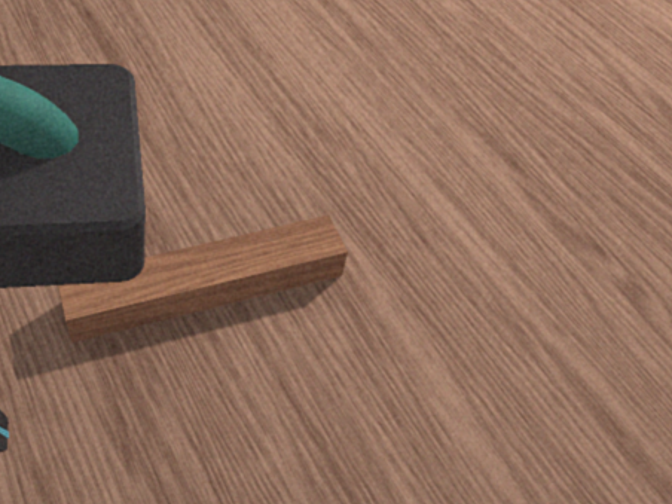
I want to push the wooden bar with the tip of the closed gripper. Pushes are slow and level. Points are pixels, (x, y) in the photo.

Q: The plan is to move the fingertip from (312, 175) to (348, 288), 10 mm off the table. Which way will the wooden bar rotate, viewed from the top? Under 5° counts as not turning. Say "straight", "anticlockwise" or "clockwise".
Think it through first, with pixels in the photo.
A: In the photo, it goes mostly down.
The center of mass is at (204, 276).
The push's line passes right of the center of mass.
Pushing down, right of the center of mass, turns it clockwise.
Answer: clockwise
